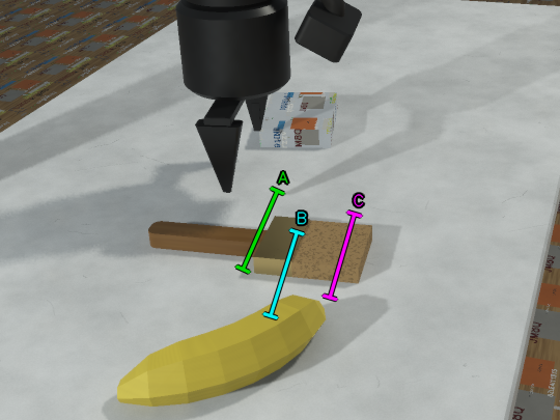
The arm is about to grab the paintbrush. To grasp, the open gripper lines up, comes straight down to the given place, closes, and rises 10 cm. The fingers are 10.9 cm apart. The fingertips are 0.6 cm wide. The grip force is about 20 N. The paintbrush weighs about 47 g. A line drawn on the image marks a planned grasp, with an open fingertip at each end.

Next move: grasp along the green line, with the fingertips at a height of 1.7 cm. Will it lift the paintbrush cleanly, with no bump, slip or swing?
No
